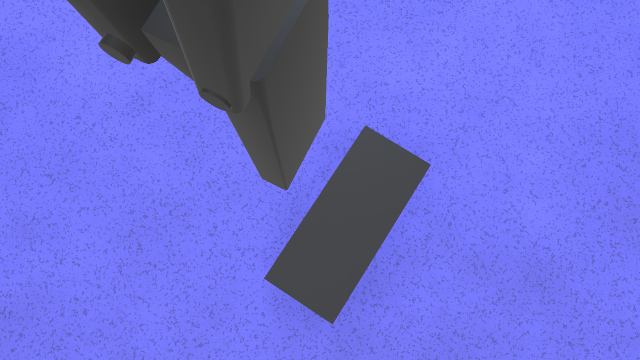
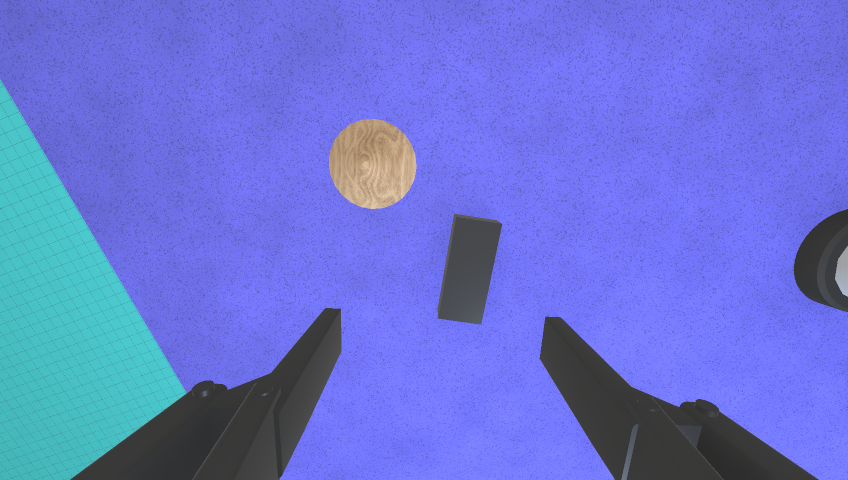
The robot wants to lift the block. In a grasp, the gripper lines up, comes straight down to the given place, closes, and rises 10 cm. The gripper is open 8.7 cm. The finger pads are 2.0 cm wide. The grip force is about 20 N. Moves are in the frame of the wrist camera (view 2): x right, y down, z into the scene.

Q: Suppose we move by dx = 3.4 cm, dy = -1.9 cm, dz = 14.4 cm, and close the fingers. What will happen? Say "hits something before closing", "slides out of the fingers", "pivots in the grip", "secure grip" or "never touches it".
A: secure grip

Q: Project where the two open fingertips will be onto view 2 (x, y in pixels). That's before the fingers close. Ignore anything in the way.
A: (421, 263) and (519, 267)
